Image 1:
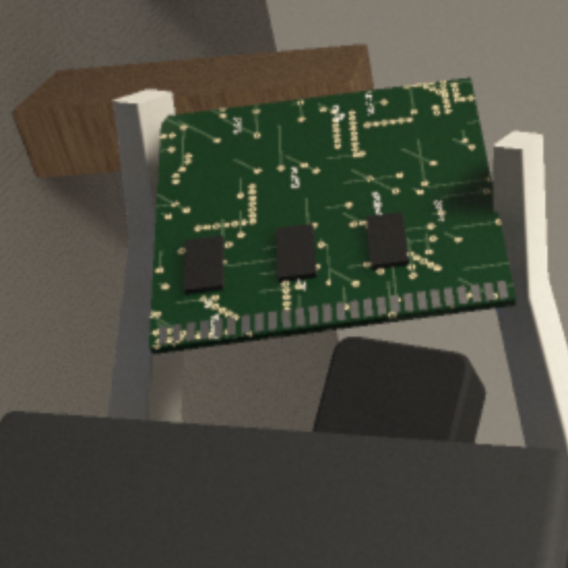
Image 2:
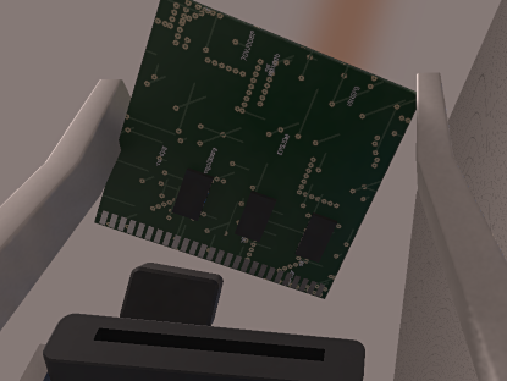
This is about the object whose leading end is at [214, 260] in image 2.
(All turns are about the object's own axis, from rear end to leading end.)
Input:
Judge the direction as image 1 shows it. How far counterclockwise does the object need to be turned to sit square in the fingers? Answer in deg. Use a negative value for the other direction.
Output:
3

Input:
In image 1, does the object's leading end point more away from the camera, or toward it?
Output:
Toward

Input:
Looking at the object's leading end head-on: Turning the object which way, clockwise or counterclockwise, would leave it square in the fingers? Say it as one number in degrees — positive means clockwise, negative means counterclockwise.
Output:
-3
